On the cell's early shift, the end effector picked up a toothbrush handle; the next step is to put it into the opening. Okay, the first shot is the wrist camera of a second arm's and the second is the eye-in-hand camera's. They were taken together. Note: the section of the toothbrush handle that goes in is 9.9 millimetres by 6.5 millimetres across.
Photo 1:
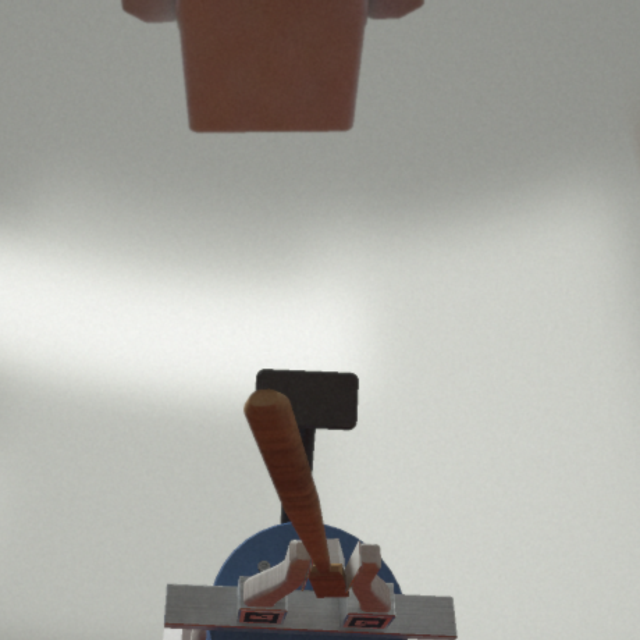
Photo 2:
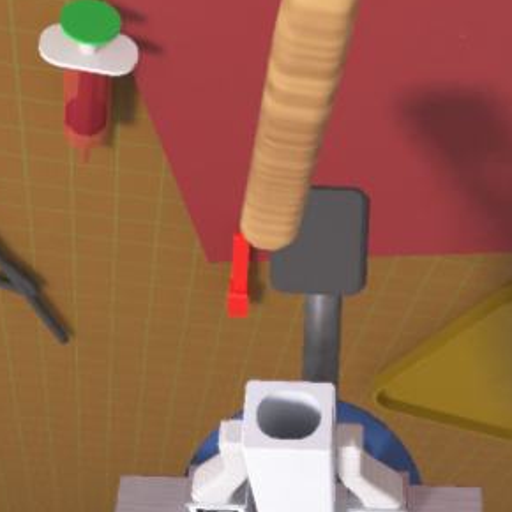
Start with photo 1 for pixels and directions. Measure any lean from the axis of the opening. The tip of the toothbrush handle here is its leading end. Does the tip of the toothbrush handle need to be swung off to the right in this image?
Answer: Yes.

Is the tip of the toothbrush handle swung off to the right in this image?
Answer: No.

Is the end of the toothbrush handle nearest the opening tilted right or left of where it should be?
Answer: left

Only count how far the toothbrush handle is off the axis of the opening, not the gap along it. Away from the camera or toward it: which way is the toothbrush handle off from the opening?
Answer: toward

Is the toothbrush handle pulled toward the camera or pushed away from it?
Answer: pulled

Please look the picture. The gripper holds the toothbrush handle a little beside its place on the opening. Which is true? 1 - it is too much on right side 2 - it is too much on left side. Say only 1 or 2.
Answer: 2
